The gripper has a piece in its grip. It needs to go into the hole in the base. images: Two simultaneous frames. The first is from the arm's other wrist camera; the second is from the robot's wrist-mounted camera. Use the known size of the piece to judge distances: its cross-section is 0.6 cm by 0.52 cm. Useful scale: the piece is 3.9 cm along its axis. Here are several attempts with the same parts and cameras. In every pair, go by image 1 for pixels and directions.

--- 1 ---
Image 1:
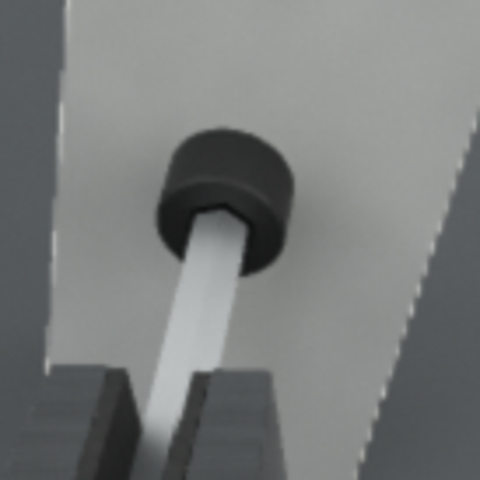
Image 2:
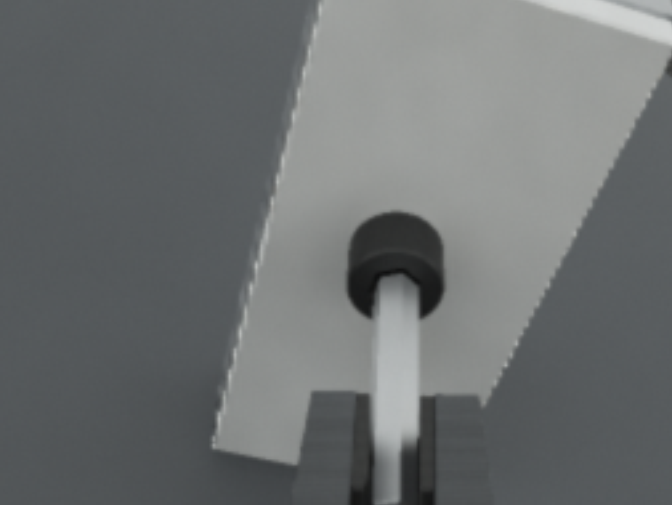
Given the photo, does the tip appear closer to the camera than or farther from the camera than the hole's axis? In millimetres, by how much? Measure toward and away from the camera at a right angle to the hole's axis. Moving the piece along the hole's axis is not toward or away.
closer, 0.3 mm
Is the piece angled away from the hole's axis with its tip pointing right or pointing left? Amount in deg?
0°
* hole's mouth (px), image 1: (220, 231)

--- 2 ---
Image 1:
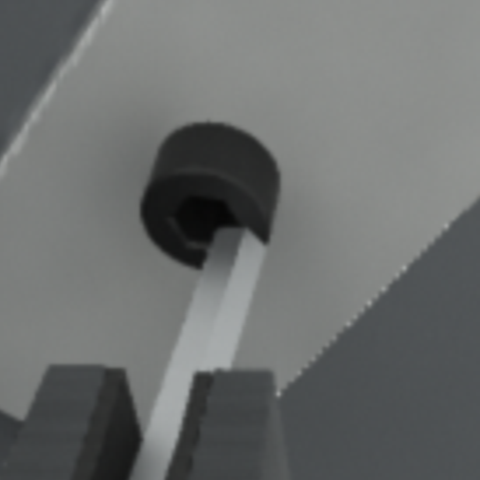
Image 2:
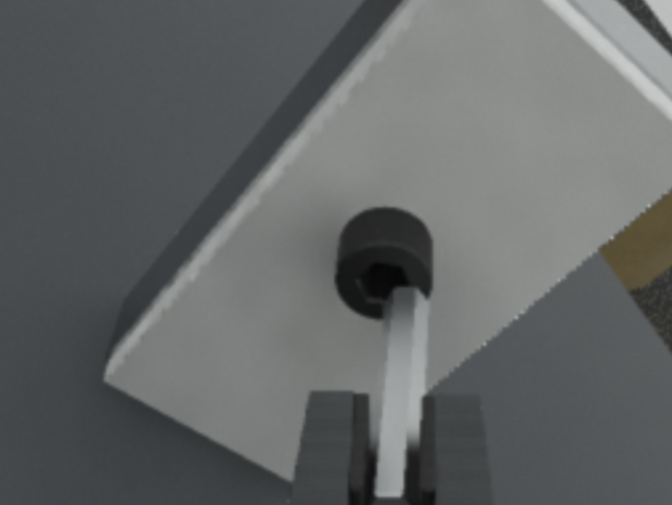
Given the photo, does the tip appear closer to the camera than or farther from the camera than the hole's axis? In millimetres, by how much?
farther, 1.4 mm
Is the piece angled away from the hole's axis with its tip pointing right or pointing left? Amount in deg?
right, 3°
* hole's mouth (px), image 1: (205, 223)
